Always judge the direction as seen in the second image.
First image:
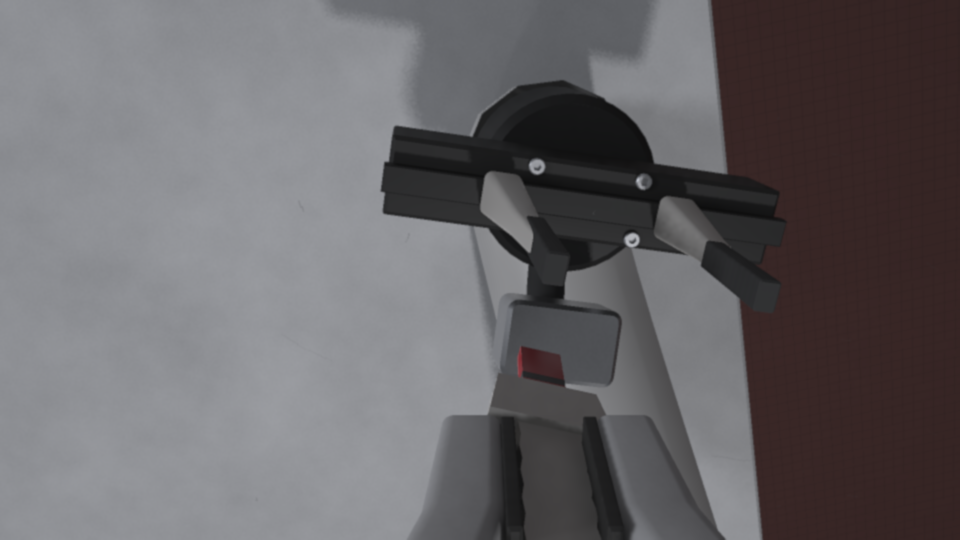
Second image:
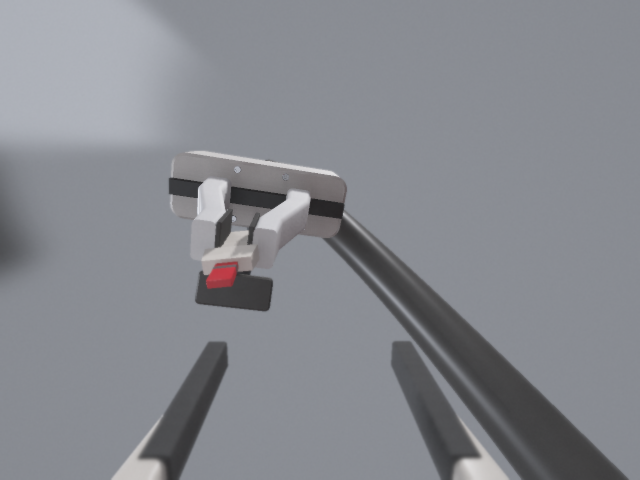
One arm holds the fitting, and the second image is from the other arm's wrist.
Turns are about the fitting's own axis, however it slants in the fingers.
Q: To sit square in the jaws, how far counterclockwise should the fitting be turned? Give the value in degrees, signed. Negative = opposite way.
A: -13
